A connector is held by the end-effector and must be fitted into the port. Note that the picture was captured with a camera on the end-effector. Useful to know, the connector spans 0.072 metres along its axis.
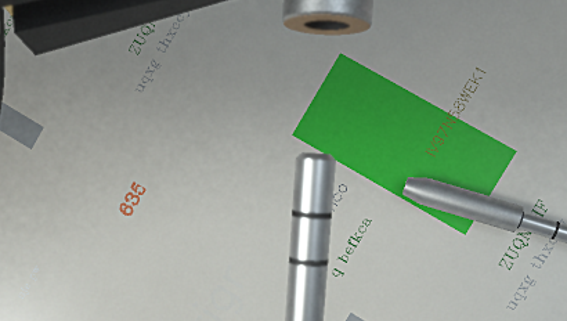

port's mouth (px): (326, 25)
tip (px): (316, 153)
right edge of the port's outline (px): (350, 26)
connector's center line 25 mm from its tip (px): (305, 308)
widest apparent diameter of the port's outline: 46 px
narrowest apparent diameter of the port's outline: 11 px
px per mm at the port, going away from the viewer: 1.6
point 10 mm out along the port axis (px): (322, 95)
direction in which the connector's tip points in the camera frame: [0.06, -0.98, -0.20]
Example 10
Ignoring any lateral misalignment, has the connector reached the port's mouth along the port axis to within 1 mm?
no
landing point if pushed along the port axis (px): (323, 31)
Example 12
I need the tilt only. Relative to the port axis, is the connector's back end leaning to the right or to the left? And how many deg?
left, 1°
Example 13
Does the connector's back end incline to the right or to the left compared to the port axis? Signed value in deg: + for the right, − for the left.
-1
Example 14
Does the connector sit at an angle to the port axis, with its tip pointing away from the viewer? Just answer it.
no
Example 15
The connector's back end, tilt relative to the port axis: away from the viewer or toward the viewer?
away
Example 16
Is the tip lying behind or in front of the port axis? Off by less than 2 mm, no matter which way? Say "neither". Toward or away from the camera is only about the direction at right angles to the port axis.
behind
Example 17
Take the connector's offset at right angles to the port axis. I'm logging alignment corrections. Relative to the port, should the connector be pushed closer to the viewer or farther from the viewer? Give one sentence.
It should be pushed closer to the viewer.
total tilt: 3°
